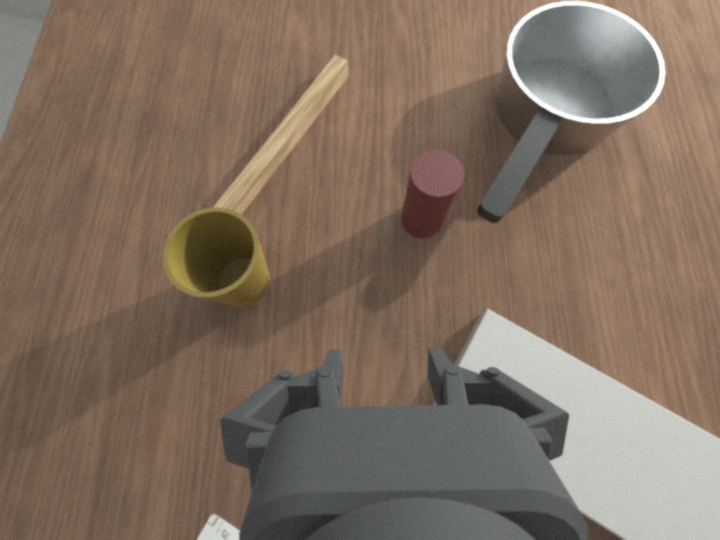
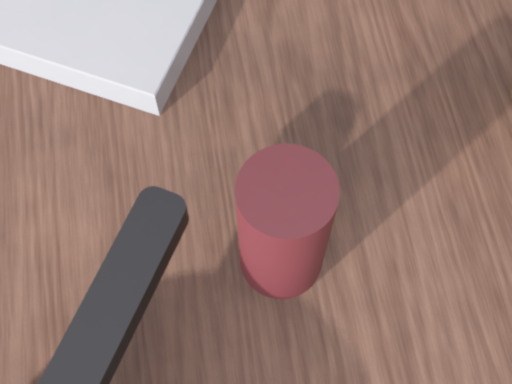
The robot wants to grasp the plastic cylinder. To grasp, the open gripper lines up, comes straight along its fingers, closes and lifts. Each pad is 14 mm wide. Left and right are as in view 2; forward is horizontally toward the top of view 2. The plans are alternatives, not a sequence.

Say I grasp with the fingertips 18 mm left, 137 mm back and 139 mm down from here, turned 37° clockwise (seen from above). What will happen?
A finger hits the plastic cylinder on the way in.

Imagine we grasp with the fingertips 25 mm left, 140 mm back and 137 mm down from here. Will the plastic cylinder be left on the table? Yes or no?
Yes
